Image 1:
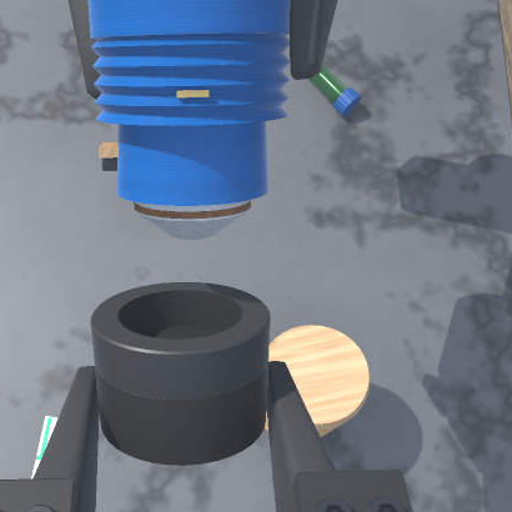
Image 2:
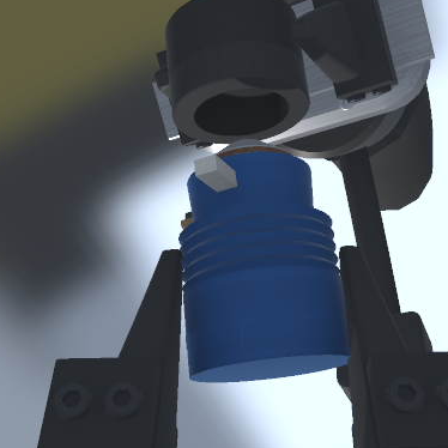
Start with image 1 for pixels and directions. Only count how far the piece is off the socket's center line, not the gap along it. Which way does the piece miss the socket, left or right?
right
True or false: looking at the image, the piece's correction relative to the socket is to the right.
False
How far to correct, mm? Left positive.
3 mm
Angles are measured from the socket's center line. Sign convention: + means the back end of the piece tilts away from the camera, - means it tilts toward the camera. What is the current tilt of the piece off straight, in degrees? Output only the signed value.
+2
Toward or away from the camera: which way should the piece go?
Toward the camera
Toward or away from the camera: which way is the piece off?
Away from the camera
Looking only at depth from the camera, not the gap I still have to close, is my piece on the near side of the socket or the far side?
It's on the far side.
